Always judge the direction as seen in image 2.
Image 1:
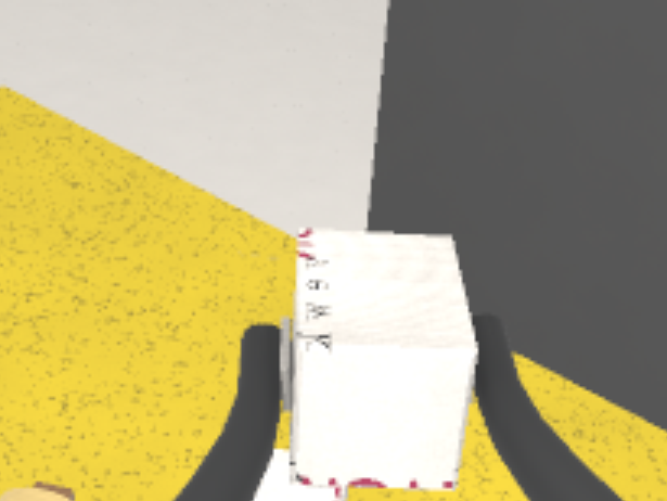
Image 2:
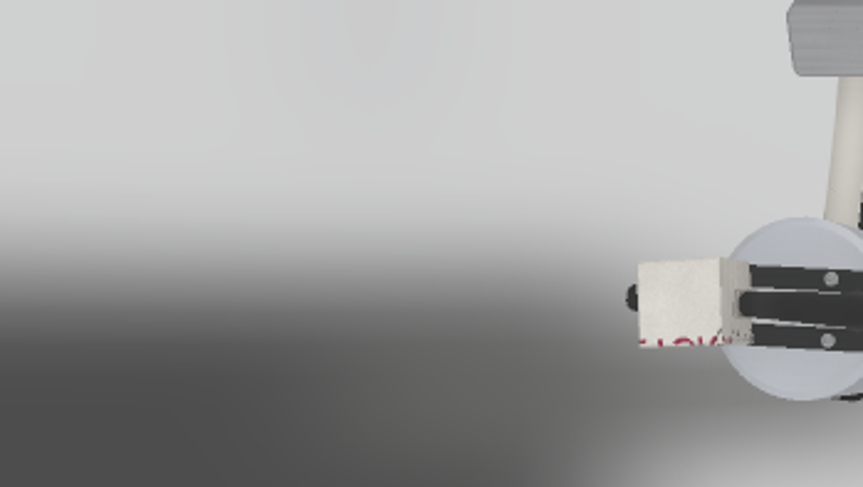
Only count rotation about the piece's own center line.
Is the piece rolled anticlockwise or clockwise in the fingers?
Anticlockwise
